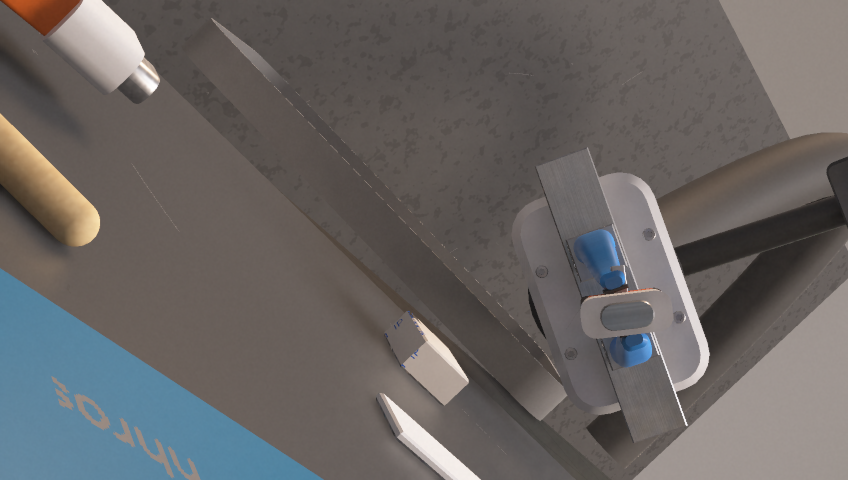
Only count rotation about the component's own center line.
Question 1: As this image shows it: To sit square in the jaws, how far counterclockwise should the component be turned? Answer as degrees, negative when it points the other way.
11.9
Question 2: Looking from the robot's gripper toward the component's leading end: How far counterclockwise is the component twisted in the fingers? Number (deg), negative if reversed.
11.9
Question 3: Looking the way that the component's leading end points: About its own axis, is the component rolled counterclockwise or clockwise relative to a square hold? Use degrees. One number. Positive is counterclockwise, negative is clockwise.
11.9
